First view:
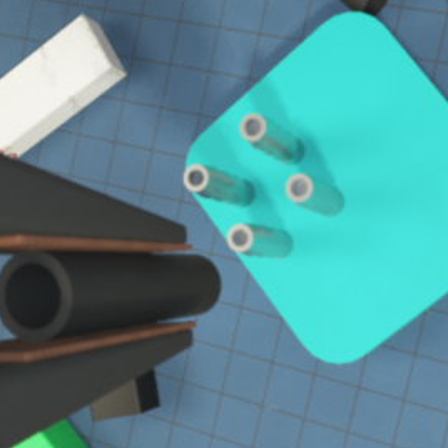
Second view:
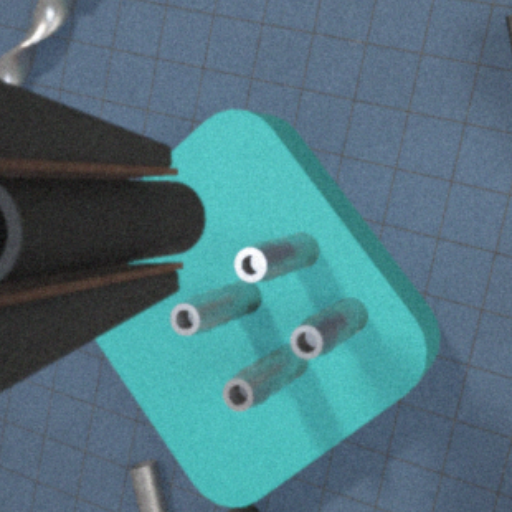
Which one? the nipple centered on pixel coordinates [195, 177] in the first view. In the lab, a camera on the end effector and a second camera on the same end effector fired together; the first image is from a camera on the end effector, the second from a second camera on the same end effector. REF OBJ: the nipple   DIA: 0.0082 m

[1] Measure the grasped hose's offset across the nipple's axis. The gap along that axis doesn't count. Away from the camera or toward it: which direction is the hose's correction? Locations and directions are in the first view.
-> Away from the camera.

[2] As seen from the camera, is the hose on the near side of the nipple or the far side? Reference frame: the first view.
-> near

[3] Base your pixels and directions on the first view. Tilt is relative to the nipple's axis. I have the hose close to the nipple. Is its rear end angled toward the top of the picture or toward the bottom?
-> Bottom

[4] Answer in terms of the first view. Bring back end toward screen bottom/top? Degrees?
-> Toward screen top, 2°

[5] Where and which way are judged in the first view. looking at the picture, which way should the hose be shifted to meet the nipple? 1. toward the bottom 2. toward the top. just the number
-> 2
